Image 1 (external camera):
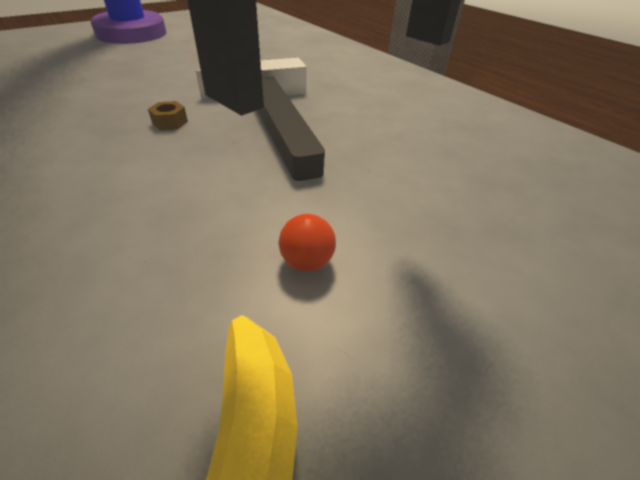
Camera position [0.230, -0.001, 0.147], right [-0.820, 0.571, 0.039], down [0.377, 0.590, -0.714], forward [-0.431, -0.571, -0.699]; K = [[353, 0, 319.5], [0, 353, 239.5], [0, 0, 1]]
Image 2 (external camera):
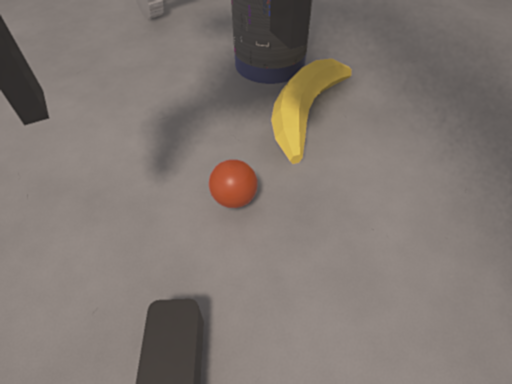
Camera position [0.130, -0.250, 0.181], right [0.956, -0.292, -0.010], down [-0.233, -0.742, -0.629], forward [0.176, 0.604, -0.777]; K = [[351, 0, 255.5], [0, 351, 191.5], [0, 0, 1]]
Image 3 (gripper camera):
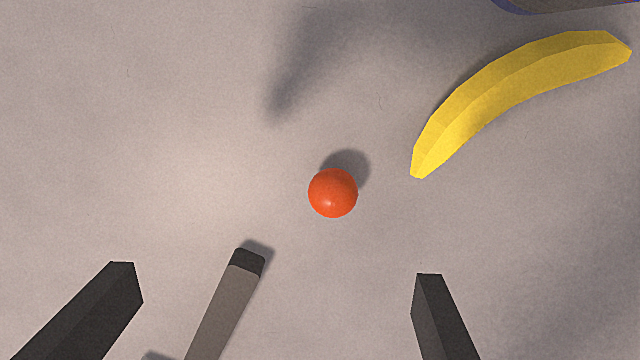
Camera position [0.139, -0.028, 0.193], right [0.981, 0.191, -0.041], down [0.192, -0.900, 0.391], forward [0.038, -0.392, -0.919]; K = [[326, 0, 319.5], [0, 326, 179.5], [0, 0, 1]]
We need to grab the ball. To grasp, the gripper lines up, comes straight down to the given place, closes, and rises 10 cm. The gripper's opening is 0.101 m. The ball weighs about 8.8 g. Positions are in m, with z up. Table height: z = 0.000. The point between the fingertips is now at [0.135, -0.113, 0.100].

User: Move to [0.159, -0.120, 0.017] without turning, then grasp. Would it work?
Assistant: Yes.

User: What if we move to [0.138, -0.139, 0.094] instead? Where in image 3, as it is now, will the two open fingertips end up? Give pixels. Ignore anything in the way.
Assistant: [155, 322] and [398, 333]

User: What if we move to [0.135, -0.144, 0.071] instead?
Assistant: [172, 291] and [380, 299]
